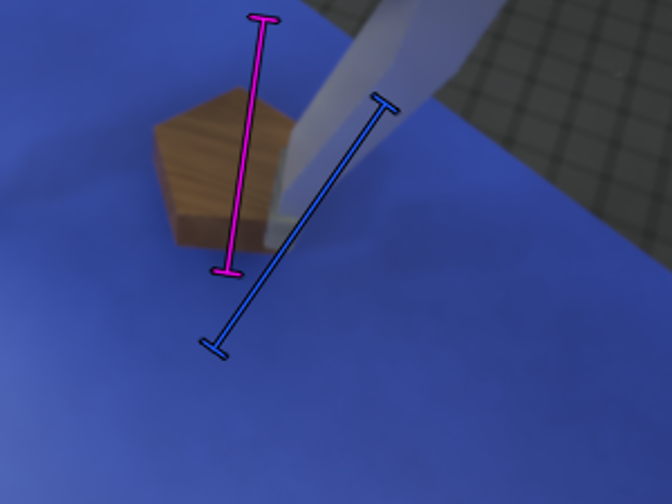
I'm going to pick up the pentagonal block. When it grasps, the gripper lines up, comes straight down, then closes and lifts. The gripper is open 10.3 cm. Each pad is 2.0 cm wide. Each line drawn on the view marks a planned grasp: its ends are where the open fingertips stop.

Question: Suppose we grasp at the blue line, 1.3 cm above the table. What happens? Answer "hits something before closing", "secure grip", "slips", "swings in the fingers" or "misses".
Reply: secure grip
